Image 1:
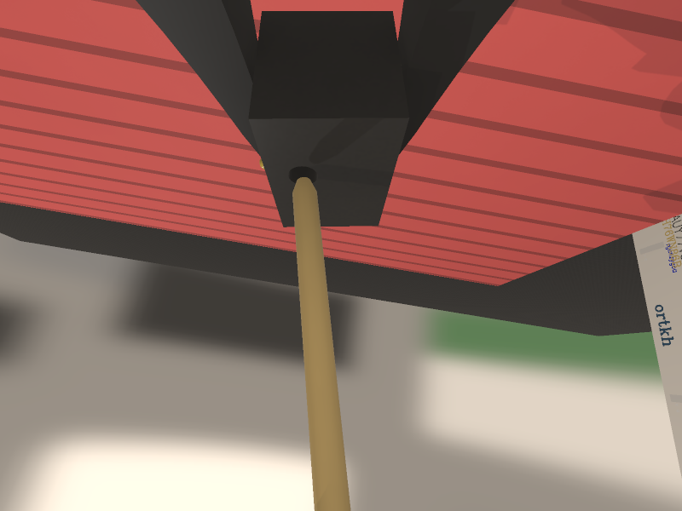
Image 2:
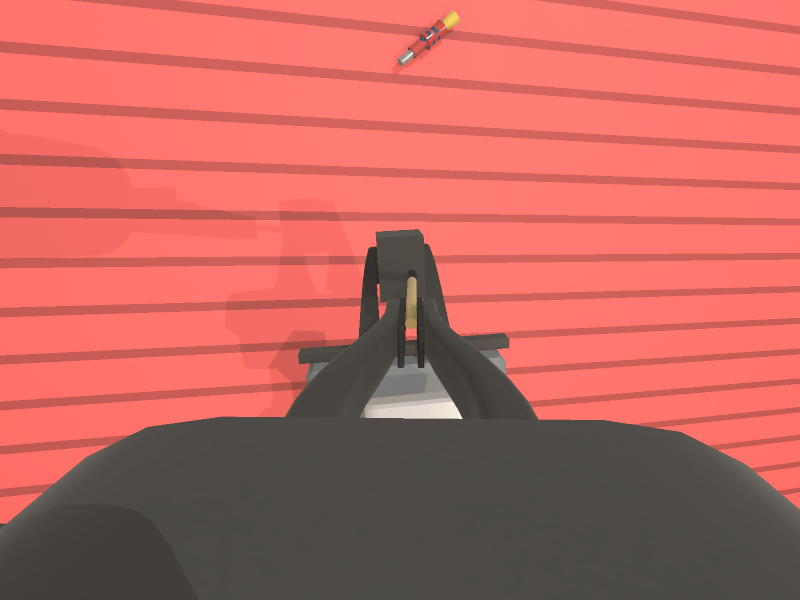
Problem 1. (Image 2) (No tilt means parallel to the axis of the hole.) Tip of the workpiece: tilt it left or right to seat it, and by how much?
Left by 5°

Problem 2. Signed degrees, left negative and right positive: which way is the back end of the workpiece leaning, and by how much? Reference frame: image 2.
-5°

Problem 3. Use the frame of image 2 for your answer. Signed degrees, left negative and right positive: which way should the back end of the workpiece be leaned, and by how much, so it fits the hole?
+5°

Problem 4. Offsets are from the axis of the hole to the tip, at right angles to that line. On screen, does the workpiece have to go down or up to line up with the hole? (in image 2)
Up

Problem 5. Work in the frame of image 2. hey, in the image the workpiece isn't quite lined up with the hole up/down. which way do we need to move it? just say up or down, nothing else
up
